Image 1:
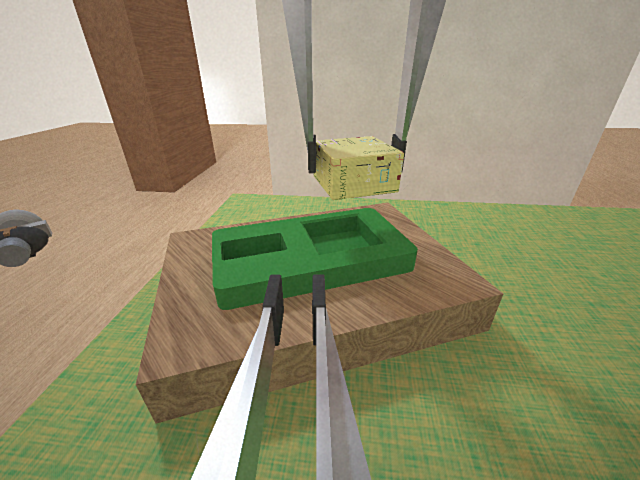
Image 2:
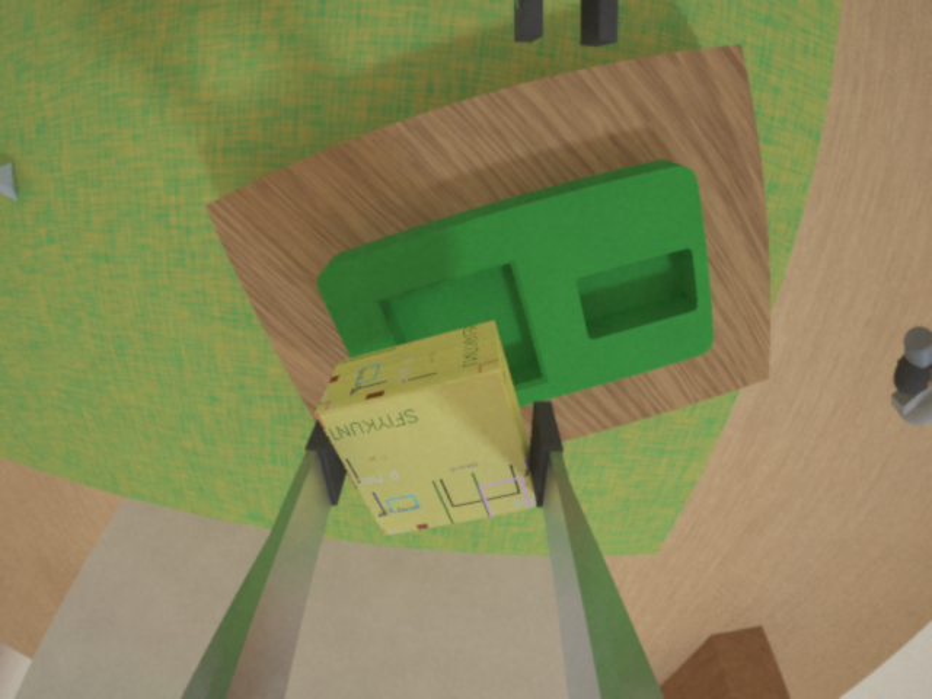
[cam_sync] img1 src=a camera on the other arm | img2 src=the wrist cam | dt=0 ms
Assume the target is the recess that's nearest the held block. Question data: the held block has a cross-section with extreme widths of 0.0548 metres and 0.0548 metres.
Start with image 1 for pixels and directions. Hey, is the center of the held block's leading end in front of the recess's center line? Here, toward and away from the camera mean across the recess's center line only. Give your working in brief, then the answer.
Image 1: leading end at (353, 184), recess at (341, 231)
Image 2: leading end at (438, 406), recess at (464, 343)
Let g be the gap along the axis, d the offset away from image 1's camera, and s the offset to the right in image 1
s ≈ 8.8 mm
In image 1 it looks 40.3 mm out along the axis: 0.87 g + 0.48 d - 0.01 s = 40.3
In image 2 it looks 22.3 mm out along the axis: 0.47 g + 0.88 d - 0.08 s = 22.3
Solving: g = 45.4 mm, d = 1.9 mm
=> no
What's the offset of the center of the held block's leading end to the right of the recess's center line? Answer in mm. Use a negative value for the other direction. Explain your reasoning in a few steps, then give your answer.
Leading end at (353, 184), recess at (341, 231)
Gap along the axis ≈ 45.1 mm
Pushed straight in, it lands at (350, 230)
Its miss has a component of 9.6 px to the right
Scale that way ≈ 1.09 px/mm
Offset = 9.6 / 1.09 = 8.8 mm
=> 8.8
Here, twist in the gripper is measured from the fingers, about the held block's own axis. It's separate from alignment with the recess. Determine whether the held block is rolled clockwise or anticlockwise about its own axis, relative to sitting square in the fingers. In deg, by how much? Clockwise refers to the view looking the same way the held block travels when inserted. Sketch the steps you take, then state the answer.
Across its leading end, its midline runs from (322, 187) to (382, 180)
Square in the fingers, that would run from (321, 184) to (385, 183)
So it's rolled about 16° anticlockwise
=> anticlockwise, 16°
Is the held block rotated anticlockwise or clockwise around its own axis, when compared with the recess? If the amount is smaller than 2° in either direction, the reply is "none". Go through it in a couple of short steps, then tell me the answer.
Across its leading end, its midline runs from (322, 187) to (382, 180)
Matched to the recess, that would run from (323, 187) to (381, 180)
So it's rolled about 1° clockwise
=> none
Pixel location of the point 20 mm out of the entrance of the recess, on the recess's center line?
(341, 211)
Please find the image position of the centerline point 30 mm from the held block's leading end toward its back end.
(355, 148)
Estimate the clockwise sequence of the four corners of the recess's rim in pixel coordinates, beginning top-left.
(302, 222), (357, 214), (384, 242), (320, 253)
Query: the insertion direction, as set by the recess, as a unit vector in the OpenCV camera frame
[0.01, 0.86, 0.51]
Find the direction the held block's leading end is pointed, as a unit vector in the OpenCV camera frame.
[0.01, 0.85, 0.53]
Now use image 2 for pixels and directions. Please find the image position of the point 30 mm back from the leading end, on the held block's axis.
(434, 462)
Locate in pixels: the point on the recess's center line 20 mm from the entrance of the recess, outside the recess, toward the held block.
(463, 367)
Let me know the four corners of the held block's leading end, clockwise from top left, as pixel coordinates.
(341, 361), (492, 321), (528, 445), (396, 474)
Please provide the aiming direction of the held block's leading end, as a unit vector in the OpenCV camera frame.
[0.00, -0.47, 0.88]
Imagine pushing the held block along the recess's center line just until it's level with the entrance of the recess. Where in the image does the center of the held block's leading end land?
(443, 346)
